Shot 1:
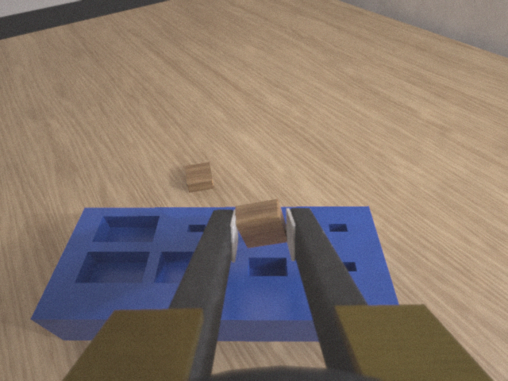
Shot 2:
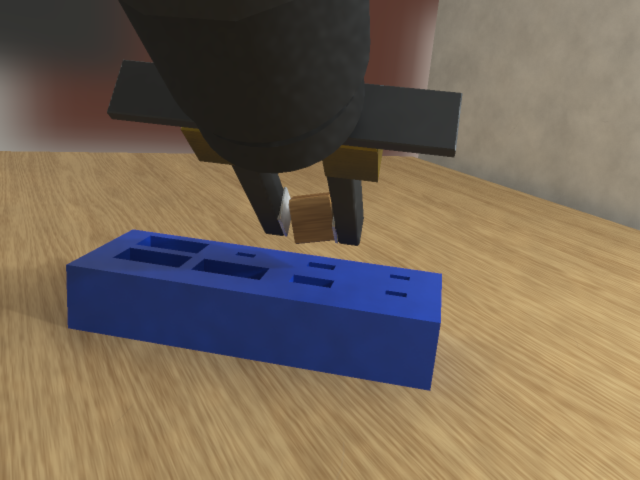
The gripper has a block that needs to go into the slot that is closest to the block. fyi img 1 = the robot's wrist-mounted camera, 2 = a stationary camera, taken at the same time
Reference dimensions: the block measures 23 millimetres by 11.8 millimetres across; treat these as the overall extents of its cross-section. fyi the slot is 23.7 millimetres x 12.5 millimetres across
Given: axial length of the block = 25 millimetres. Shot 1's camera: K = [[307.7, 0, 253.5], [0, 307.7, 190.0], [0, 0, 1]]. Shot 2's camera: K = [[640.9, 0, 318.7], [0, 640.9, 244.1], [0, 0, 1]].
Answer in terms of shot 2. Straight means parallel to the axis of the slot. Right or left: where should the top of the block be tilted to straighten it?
right
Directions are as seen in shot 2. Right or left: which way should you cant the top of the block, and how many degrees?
Right, 13 degrees
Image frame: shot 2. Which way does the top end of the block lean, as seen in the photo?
Left
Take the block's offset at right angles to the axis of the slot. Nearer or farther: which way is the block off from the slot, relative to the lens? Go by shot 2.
Farther
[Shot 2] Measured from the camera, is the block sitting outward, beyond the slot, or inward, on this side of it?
Outward
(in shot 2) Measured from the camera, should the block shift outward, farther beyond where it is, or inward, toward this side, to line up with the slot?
Inward
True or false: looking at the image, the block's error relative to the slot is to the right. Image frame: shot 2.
True
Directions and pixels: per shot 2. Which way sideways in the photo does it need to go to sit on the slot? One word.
left
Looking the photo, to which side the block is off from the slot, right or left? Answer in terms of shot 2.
Right
